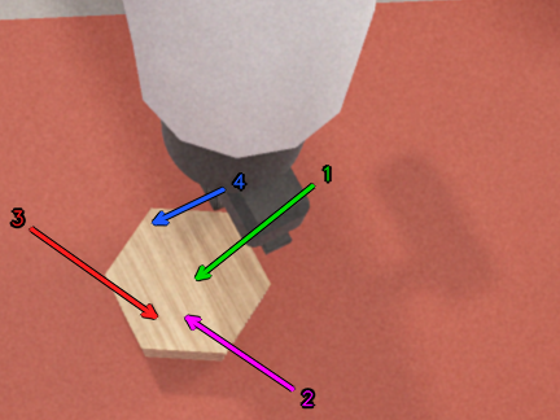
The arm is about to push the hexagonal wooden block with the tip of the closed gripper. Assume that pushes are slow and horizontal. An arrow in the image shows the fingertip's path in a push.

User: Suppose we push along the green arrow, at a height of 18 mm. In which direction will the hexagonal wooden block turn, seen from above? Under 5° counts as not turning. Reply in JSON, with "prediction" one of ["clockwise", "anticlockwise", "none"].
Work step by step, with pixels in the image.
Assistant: The push goes from (312, 186) to (197, 278).
In the image, it goes mostly left.
The center of mass is at (187, 287).
The push's line passes through the center of mass.
Pushing left, through the center of mass, slides it with almost no turn.
Answer: {"prediction": "none"}
